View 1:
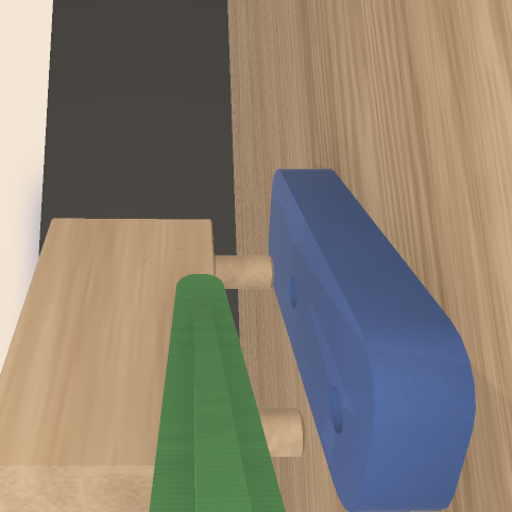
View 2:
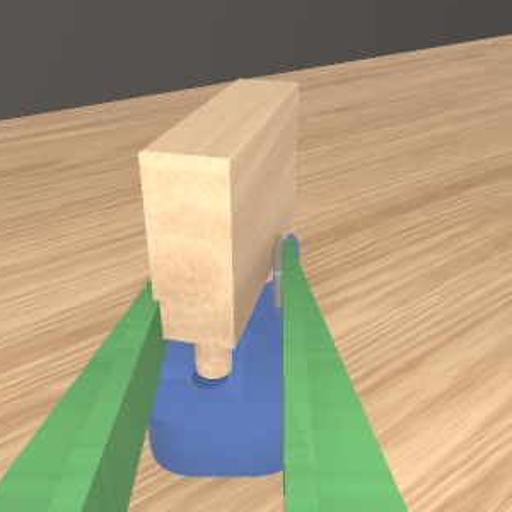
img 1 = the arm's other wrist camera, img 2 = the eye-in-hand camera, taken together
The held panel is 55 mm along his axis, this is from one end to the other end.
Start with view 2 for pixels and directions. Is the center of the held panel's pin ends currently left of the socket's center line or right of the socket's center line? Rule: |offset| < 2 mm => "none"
right
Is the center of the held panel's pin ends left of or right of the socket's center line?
right
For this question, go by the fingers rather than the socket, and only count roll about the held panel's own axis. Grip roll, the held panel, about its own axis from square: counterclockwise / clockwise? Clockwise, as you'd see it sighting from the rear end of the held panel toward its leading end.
clockwise
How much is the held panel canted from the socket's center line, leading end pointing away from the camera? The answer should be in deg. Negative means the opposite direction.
-1
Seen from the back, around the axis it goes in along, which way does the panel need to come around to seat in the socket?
Counterclockwise
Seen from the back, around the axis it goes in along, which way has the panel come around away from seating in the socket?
Clockwise
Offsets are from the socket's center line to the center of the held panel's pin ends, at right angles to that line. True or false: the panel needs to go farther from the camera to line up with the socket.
True
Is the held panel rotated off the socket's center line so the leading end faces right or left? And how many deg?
1 degree left
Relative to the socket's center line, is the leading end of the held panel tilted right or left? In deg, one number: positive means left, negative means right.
1
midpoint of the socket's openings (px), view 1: (311, 341)
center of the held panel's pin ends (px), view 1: (284, 340)
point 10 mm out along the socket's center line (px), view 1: (268, 342)
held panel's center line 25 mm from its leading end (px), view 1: (167, 339)
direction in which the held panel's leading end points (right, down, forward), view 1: [1.00, 0.01, 0.02]
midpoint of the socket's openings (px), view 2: (217, 326)
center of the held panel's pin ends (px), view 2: (239, 318)
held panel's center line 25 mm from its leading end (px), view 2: (237, 232)
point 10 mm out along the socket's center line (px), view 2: (215, 296)
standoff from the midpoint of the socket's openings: 8.4 mm
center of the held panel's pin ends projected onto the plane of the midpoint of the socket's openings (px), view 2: (240, 343)
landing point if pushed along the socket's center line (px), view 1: (322, 339)
